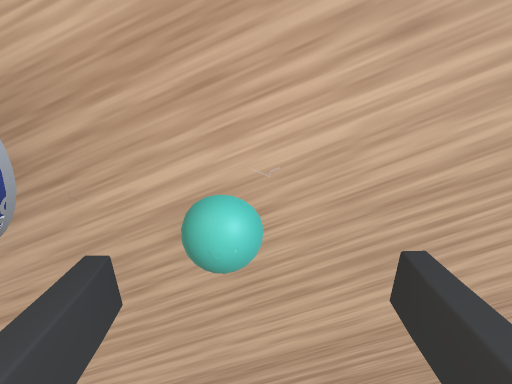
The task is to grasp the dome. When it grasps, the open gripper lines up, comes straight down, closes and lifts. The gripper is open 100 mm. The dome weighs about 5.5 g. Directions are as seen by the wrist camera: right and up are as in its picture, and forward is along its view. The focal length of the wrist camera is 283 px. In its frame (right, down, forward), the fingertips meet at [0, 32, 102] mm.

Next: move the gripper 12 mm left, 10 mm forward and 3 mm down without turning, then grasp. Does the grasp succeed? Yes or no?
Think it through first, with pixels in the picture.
Open fingertips: [98, 280] and [352, 276]
Their height above the table: 10 mm
Way in: clear.
The fingers overlap it by 6 mm from their tips.
They meet a corner or a slope.
That's too steep for friction to hold.
Answer: No

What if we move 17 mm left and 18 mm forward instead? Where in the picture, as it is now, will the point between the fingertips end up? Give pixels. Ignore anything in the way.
[217, 266]

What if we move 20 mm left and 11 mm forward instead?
[205, 271]

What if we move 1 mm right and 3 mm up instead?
[257, 272]
